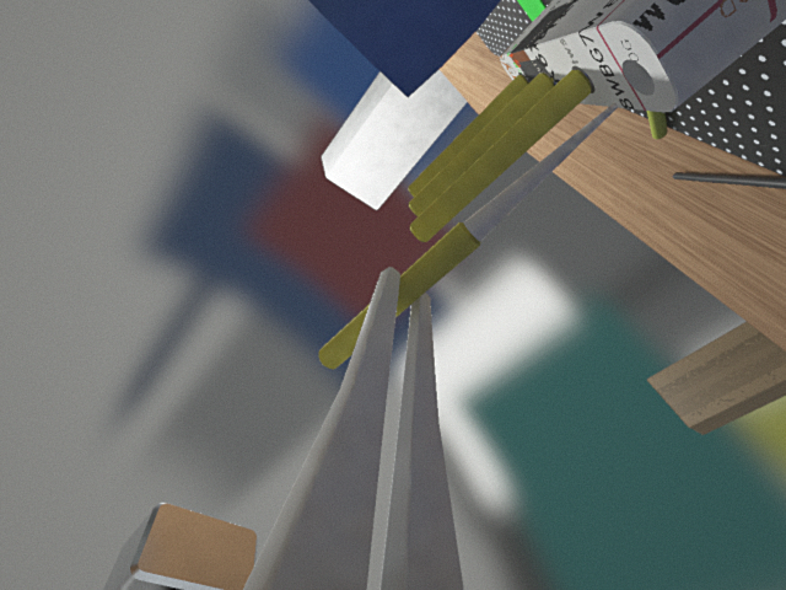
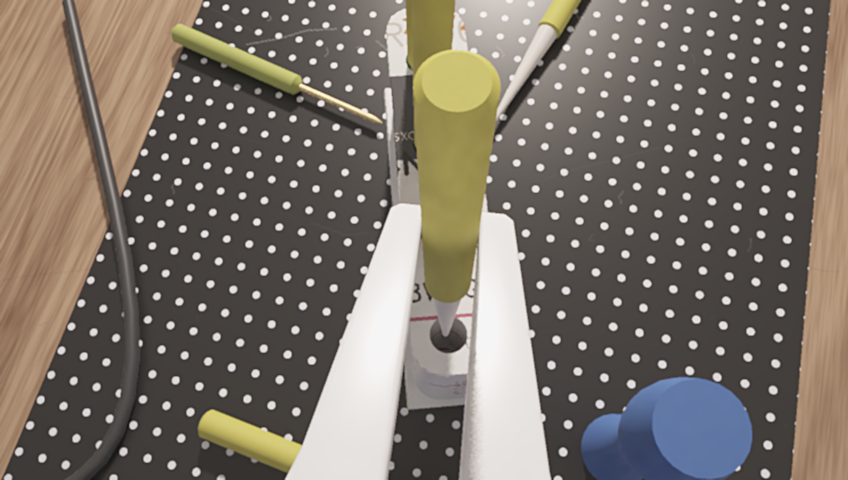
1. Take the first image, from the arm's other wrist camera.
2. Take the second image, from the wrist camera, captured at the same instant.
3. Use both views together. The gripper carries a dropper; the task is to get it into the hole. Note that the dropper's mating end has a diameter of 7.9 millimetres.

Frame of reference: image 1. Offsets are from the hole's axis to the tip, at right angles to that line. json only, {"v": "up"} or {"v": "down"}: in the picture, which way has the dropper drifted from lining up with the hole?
{"v": "down"}
